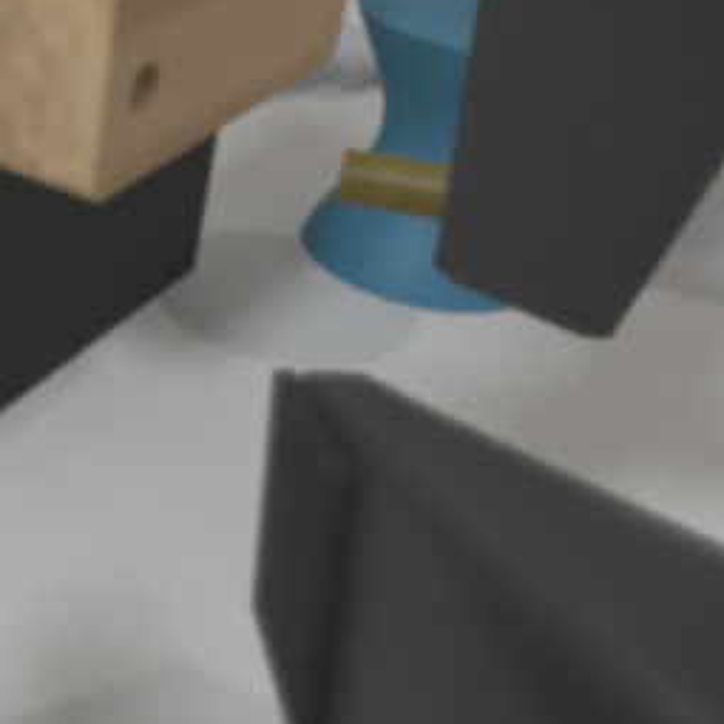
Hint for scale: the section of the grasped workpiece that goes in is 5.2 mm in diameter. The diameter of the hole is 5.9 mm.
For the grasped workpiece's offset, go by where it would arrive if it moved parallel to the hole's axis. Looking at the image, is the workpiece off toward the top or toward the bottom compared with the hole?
It's off toward the bottom of the image.
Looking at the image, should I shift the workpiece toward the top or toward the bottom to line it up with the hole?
Shift it toward the top of the image.
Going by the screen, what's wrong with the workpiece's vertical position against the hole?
It's low
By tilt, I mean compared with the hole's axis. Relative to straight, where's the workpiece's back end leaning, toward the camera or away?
It's leaning away from the camera.
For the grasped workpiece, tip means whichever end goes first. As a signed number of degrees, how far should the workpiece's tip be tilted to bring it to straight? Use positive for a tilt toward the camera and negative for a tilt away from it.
-15°
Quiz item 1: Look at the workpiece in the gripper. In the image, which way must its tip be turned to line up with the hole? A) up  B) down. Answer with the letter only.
A
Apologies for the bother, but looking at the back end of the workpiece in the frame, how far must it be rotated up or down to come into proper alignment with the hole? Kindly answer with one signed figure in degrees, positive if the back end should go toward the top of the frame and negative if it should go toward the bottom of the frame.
-8°
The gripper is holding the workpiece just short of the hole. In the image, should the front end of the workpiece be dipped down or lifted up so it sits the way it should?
up
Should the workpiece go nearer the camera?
No
